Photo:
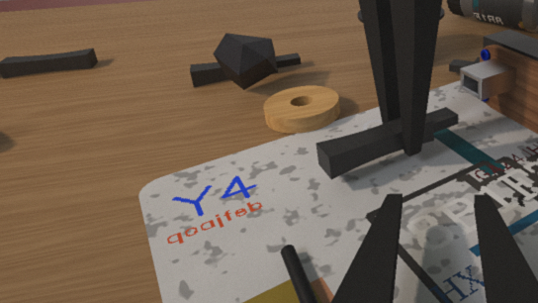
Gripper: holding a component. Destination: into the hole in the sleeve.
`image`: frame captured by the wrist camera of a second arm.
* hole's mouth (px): x=470, y=84
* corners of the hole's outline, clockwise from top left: x=462, y=74, x=477, y=82, x=477, y=94, x=462, y=86
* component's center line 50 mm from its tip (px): x=348, y=152
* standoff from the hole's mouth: 9.8 mm
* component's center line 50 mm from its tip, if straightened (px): x=348, y=152
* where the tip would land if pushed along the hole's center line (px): x=469, y=108
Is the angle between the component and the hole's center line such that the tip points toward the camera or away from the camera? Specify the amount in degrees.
0 deg
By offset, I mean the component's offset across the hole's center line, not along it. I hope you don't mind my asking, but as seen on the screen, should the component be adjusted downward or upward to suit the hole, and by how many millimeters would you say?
Upward, 10.3 mm
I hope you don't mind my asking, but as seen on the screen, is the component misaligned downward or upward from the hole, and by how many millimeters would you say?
Downward, 10.3 mm
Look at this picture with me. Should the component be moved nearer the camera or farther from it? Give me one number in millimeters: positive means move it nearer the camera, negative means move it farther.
+6.3 mm
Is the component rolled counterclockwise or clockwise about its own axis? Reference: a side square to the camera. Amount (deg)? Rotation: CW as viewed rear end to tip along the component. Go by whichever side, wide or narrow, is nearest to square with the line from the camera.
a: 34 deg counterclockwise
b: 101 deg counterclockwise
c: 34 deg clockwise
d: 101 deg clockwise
c
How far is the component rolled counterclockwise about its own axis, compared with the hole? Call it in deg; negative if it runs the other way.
0
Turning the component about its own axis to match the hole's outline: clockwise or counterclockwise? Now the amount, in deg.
0 deg
